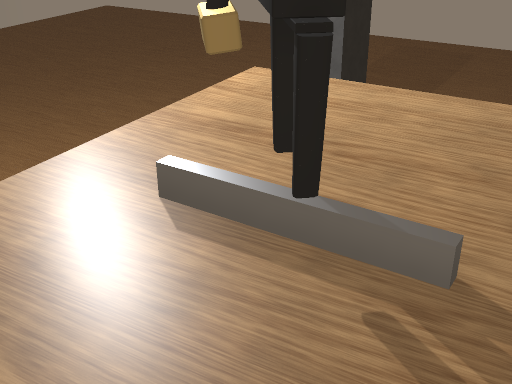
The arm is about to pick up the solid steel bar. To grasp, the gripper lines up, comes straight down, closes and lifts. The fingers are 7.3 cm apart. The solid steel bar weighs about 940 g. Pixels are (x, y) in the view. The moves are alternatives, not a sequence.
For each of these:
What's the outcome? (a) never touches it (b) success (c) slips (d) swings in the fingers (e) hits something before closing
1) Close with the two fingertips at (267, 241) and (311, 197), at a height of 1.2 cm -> b
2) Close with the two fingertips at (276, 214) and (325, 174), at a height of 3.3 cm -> a
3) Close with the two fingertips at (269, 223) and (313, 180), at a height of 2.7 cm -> b
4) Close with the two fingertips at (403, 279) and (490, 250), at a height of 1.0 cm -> d
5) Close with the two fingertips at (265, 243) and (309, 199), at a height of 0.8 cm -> b
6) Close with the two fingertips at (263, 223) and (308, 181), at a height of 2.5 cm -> b
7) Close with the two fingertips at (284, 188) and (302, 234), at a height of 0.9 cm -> e
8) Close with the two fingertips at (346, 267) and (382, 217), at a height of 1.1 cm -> d
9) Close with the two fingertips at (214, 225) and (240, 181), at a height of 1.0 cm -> d
